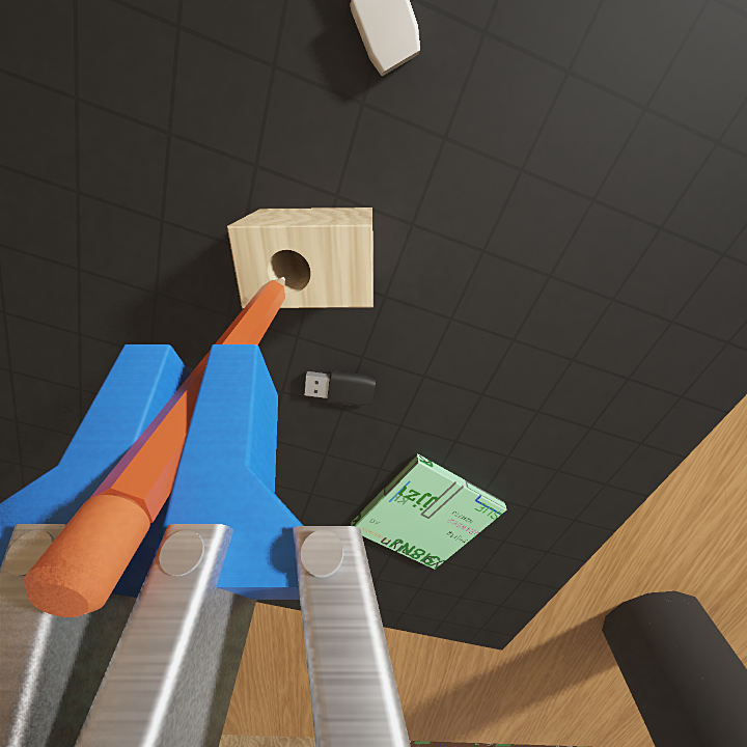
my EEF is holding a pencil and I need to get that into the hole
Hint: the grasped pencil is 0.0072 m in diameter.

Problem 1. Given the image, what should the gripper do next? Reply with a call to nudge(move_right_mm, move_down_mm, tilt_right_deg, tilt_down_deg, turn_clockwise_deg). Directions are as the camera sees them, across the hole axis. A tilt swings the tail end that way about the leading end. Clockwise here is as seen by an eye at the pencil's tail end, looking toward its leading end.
nudge(0.2, 0.2, 0, 0, 0)
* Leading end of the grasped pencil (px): x=283, y=278
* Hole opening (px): x=289, y=271
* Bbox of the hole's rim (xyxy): [267, 249, 310, 292]
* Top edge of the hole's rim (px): x=286, y=249
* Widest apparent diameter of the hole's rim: 46 px
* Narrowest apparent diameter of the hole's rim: 41 px
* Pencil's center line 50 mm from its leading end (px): x=235, y=346
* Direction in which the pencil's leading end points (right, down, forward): [0.00, -0.49, 0.87]
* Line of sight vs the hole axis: 19°
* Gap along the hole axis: 8.5 mm
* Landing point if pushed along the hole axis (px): x=288, y=271
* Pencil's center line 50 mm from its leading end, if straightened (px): x=235, y=346
